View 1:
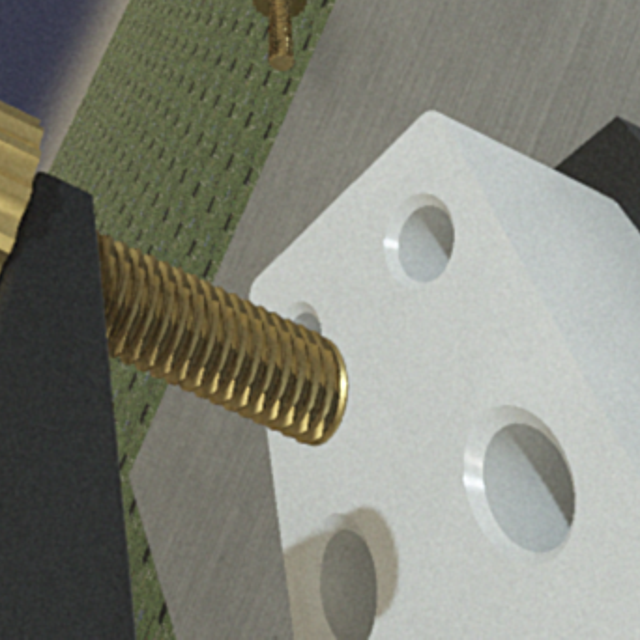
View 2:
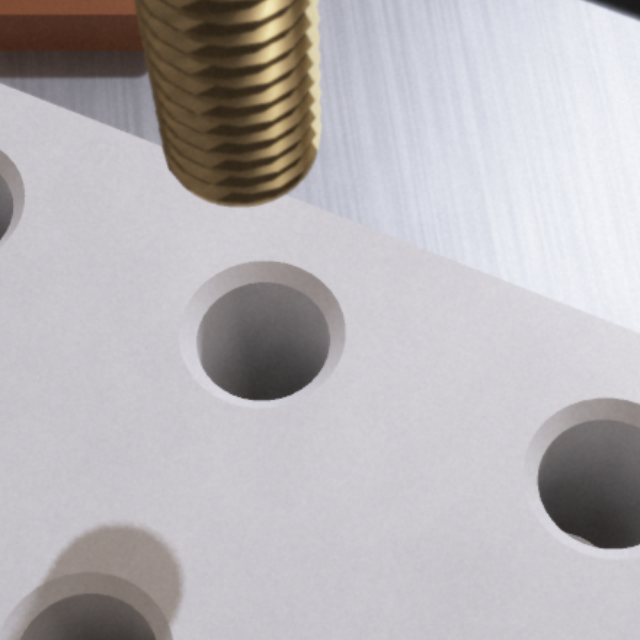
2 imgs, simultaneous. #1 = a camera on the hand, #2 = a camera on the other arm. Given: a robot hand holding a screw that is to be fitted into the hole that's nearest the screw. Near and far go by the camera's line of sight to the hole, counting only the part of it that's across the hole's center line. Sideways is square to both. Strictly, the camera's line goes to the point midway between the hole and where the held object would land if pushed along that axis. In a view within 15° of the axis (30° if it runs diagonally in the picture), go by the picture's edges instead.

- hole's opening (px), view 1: (515, 479)
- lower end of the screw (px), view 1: (318, 390)
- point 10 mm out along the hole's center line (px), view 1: (464, 456)
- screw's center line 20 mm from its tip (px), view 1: (209, 340)
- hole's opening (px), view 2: (262, 332)
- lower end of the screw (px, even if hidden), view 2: (242, 145)
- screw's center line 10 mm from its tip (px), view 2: (235, 77)
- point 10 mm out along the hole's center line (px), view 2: (257, 291)
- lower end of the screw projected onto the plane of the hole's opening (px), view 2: (262, 332)
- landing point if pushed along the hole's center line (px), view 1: (515, 479)
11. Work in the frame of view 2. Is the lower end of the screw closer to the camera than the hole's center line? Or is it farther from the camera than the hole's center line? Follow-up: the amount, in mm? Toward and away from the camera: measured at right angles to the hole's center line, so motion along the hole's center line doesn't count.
0.1 mm farther
